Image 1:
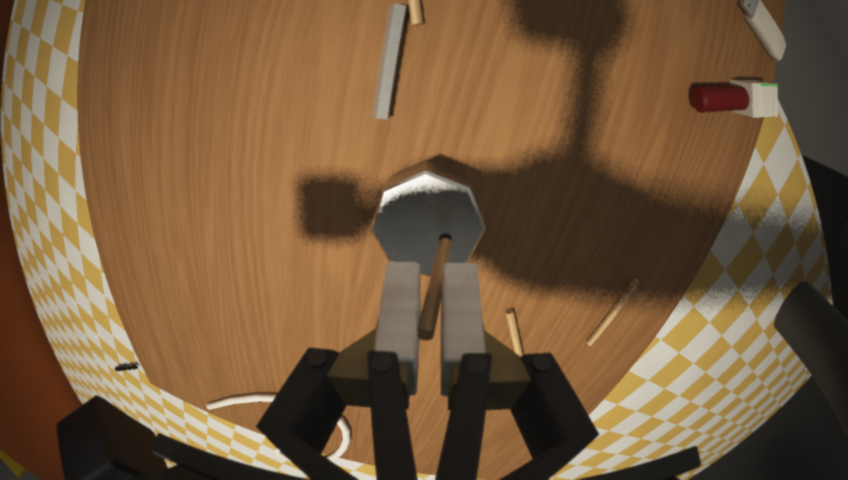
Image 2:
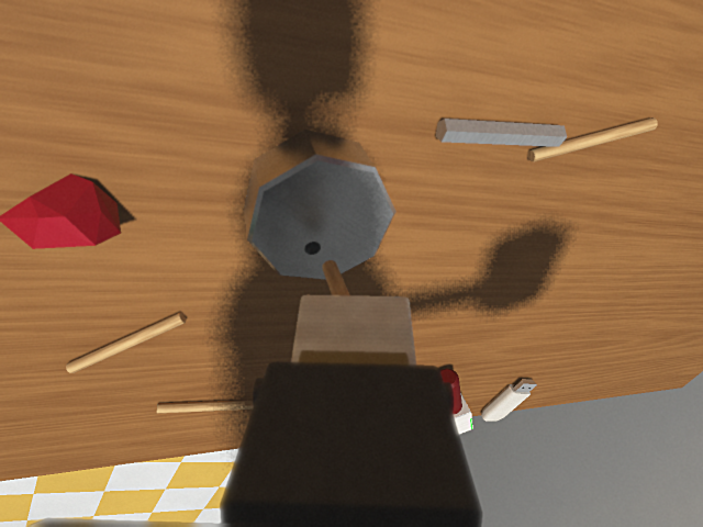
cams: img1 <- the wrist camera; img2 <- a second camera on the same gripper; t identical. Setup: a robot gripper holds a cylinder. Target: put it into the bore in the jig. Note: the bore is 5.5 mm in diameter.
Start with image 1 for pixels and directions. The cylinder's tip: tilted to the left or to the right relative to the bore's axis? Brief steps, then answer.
Tip at (445, 243)
50 mm back along its center line: (425, 330)
If it were straight, that would be at (445, 332)
The difference has a component of 19.5 px to the left
At about 3.83 px/mm, that's 19.5 / 3.83 = 5.1 mm
Its tail end leans asin(5.1 / 50) = 6° that way, so its tip points to the right
Final answer: right
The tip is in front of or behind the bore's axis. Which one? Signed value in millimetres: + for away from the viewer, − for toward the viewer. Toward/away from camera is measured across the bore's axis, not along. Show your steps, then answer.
Image 1: tip at (445, 243), bore at (445, 239)
Image 2: tip at (329, 266), bore at (312, 248)
Let g be the gap along the axis, d the offset away from image 1's camera, and s the offset to the right in image 1
s ≈ 0.0 mm
In image 1 it looks 1.7 mm out along the axis: 0.46 g + 0.89 d = 1.7
In image 2 it looks 6.9 mm out along the axis: 0.63 g - 0.1 d + 0.77 s = 6.9
Solving: g = 10.4 mm, d = -3.5 mm
Final answer: -3.5
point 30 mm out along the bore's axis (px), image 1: (445, 279)
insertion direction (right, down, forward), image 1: [0.05, -0.46, 0.89]
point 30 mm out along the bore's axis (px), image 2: (333, 313)
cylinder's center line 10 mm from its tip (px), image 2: (336, 285)
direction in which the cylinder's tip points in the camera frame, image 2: [-0.25, -0.57, 0.79]
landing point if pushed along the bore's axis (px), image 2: (322, 246)
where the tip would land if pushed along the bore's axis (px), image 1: (445, 231)
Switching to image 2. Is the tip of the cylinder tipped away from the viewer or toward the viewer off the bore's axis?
away
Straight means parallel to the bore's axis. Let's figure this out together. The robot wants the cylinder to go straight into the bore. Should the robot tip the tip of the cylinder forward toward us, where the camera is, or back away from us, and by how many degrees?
Forward toward us, 6 degrees.
